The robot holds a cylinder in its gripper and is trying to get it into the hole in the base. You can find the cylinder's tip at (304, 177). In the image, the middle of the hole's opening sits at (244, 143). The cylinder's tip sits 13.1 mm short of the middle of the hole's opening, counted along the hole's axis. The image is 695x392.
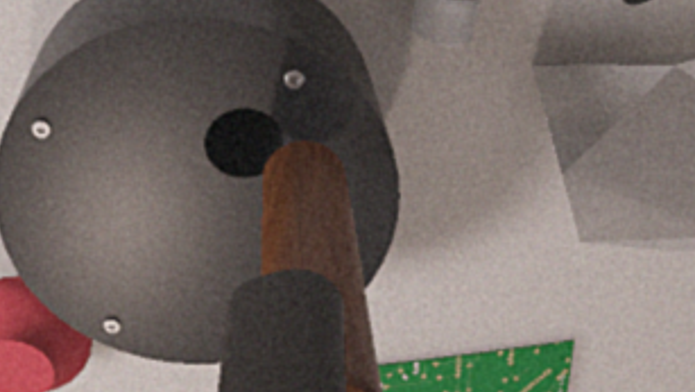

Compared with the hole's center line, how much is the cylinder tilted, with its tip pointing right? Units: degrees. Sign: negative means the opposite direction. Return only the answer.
2

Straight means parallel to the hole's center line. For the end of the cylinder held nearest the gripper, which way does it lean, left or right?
left

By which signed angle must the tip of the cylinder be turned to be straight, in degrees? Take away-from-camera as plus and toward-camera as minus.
-6°

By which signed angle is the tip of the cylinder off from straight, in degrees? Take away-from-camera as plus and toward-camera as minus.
+6°

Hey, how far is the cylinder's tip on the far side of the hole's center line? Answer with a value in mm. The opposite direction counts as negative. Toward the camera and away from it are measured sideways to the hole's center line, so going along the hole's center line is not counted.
2.4

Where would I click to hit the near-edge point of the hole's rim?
(240, 108)

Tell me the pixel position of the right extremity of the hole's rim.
(284, 140)

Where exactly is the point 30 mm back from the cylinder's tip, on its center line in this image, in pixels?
(309, 243)

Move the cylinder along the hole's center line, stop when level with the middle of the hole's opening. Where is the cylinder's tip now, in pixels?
(300, 148)

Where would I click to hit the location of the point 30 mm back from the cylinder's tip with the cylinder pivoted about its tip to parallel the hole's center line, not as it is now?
(315, 257)
